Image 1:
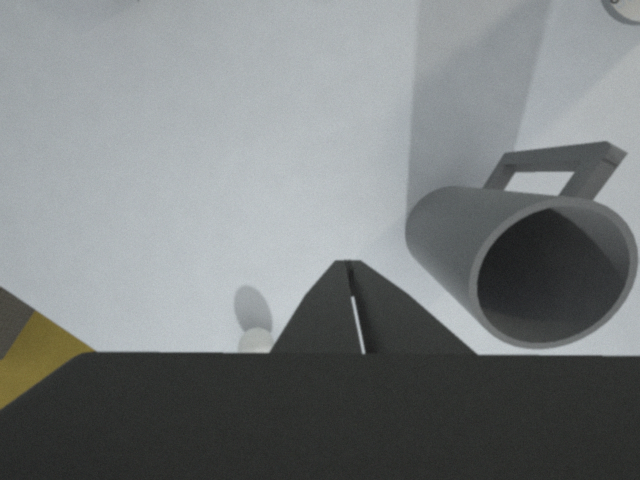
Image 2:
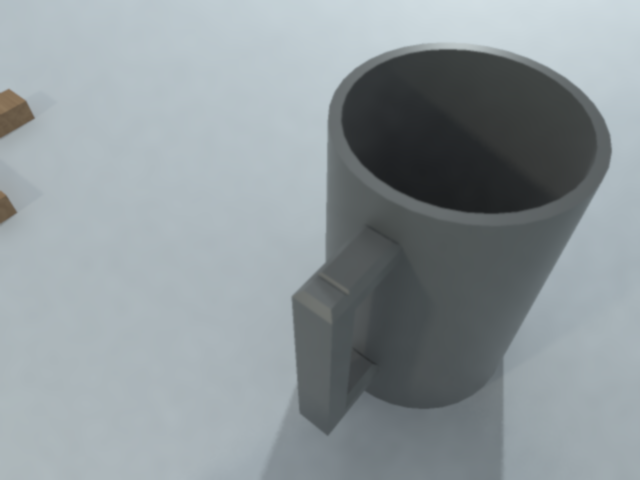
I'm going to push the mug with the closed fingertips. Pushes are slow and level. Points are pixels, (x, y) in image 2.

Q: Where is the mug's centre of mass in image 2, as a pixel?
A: [420, 266]
